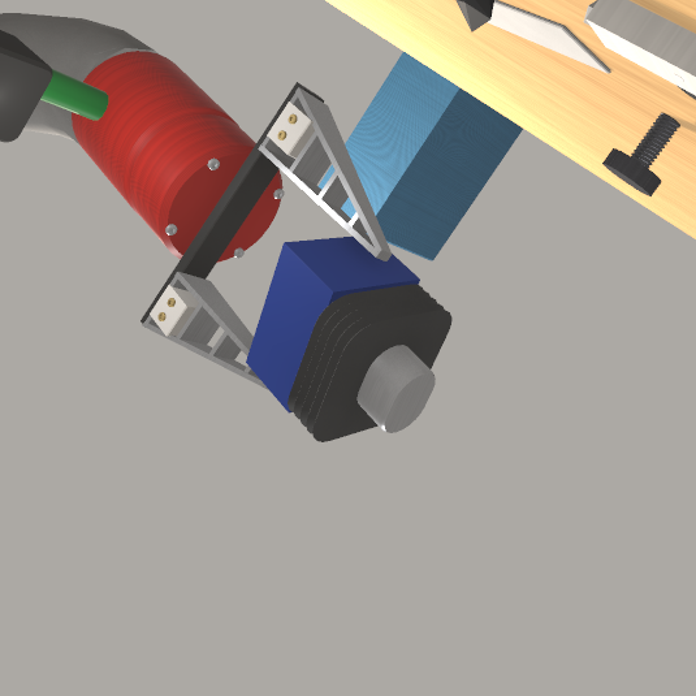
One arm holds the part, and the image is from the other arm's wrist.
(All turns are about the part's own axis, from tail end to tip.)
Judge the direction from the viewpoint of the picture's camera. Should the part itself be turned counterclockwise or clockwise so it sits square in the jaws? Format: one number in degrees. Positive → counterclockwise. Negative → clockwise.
-22
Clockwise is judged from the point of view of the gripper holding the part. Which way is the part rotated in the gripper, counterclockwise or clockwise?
clockwise
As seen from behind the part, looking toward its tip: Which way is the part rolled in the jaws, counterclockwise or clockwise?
clockwise
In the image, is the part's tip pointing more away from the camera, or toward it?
toward
